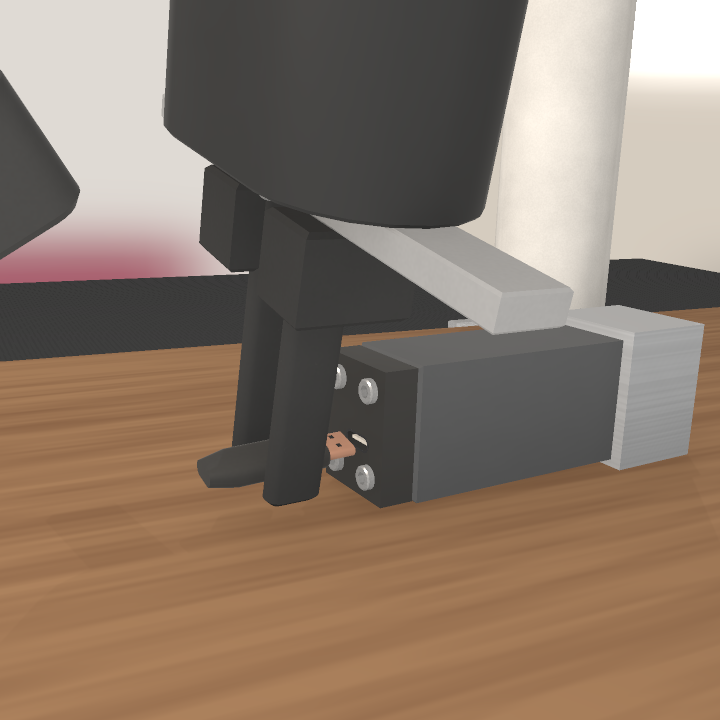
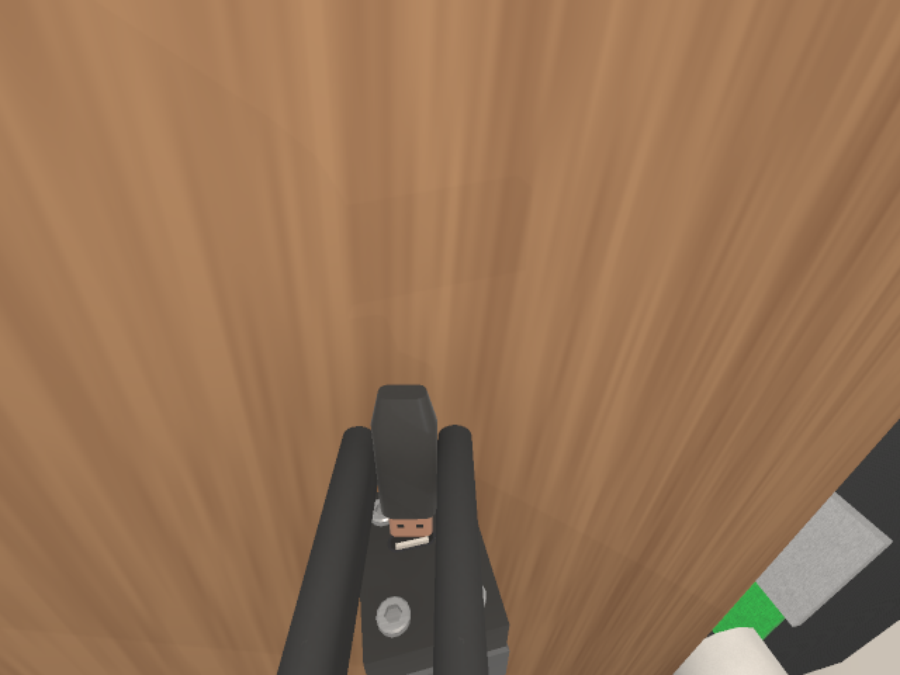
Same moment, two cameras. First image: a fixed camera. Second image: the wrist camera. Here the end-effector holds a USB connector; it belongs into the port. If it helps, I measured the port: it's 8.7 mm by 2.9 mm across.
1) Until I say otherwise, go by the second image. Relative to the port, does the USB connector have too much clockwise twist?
Yes.

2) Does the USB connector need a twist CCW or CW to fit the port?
It needs a 13° twist CCW.

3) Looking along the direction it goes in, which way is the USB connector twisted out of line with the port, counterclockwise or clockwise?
It's twisted 13° clockwise out of line.

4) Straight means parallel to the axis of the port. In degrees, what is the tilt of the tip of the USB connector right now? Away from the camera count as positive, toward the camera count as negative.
-3°

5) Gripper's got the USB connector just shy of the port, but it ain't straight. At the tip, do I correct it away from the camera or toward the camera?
Away

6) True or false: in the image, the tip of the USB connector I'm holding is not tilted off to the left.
False

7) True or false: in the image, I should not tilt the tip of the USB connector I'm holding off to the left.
True
